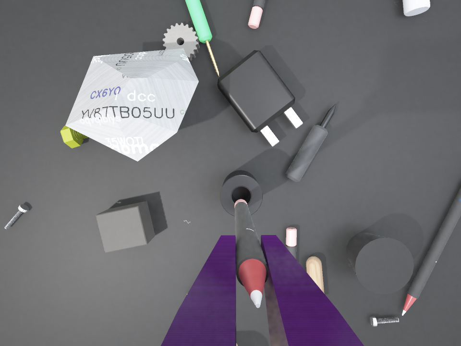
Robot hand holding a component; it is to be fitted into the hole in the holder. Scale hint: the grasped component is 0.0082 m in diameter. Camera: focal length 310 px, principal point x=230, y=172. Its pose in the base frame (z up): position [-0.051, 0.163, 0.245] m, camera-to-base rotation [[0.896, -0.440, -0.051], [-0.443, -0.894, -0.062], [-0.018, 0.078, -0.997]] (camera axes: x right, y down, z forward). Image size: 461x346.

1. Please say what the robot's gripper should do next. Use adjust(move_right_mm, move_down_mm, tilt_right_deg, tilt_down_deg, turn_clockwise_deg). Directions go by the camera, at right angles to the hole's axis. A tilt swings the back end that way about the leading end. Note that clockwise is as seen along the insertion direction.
adjust(0.3, -5.4, 0, 3, 0)
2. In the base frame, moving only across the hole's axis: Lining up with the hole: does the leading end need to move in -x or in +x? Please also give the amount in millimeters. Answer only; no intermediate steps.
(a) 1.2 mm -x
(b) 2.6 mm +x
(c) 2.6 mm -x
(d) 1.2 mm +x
b
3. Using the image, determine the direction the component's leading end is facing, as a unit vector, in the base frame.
[-0.03, -0.04, -1.00]
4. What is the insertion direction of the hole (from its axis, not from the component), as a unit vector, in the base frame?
[0.00, 0.00, -1.00]
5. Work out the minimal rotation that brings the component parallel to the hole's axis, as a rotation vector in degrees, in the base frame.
[2, -2, 0]
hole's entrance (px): x=241, y=196
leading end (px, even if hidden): x=240, y=205
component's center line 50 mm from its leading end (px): x=243, y=219
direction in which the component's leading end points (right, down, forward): [0.01, -0.03, 1.00]
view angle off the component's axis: 8 degrees
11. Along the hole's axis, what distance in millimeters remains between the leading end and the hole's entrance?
Can't tell exactly when looking along the axis: probably 0 to 7 mm. A side view would help.
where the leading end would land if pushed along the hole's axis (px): x=240, y=204
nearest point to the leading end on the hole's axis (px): x=241, y=196
